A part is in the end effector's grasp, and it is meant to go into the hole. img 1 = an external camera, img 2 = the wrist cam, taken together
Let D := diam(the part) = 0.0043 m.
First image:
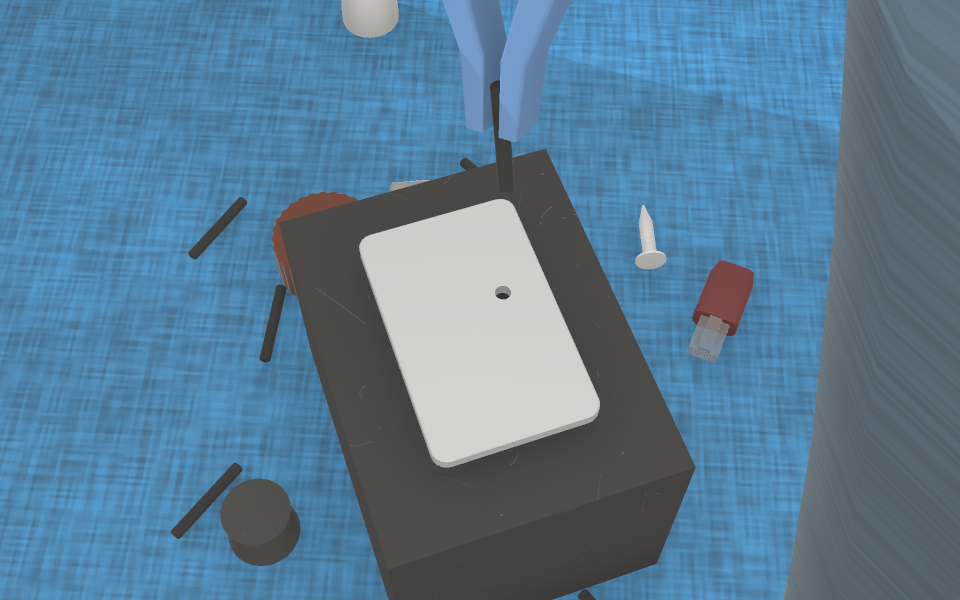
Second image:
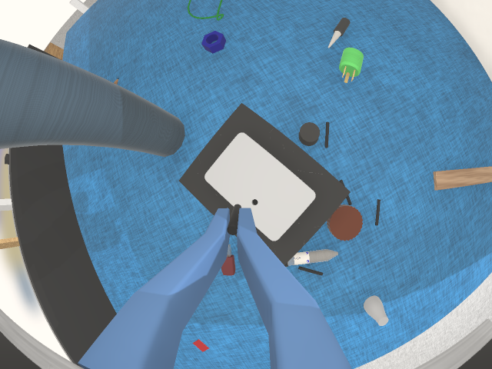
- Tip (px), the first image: x=506, y=188
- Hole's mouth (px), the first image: x=502, y=292
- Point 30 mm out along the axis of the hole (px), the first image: x=504, y=237
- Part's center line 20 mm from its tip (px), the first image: x=501, y=127
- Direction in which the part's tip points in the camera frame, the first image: [0.07, 0.71, 0.70]
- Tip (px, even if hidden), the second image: x=237, y=207
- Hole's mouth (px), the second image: x=254, y=202
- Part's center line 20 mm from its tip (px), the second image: x=234, y=219
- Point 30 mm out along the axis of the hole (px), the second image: x=246, y=204
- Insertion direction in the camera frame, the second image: [0.21, 0.03, 0.98]
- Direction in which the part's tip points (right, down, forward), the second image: [0.02, -0.15, 0.99]
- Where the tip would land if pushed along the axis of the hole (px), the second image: x=254, y=202
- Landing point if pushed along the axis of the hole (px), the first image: x=502, y=292
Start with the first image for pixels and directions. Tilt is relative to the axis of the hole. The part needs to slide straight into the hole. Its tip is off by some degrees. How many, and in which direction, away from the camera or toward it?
14 degrees, toward the camera.
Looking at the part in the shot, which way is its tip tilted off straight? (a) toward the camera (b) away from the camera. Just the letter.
a
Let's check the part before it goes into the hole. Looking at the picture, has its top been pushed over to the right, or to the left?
Left
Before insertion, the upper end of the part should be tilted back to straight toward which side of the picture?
Right
